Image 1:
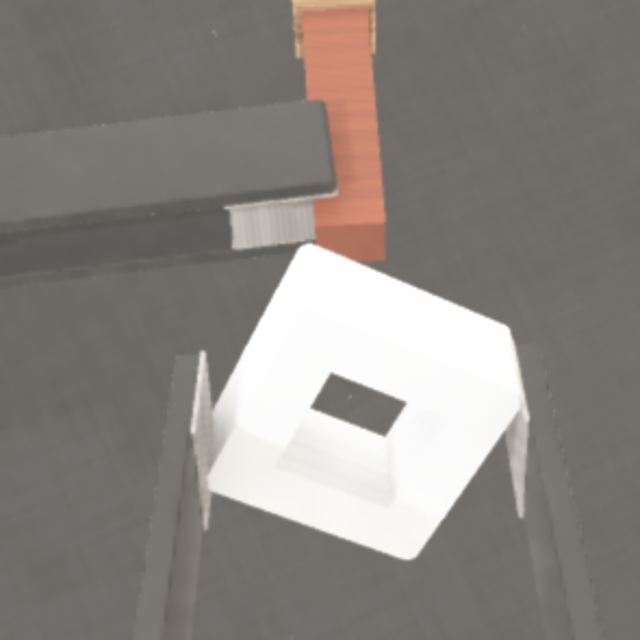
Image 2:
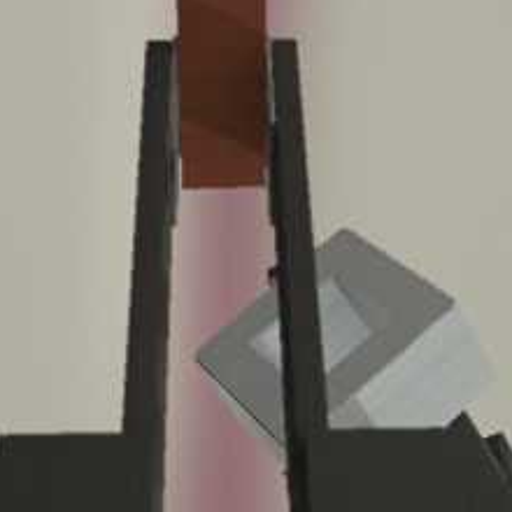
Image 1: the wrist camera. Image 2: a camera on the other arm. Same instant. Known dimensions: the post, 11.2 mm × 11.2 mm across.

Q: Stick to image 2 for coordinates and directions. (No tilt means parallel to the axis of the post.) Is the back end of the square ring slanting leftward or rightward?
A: It slants rightward.
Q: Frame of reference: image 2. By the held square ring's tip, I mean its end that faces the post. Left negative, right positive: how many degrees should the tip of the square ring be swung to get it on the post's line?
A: 28°
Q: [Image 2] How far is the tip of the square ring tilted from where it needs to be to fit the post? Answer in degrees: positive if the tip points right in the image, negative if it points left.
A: -28°
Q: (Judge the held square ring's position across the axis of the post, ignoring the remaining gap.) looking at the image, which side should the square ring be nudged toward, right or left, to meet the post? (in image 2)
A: left
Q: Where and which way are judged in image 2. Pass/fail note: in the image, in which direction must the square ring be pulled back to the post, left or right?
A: Left
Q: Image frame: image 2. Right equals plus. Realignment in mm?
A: -14 mm
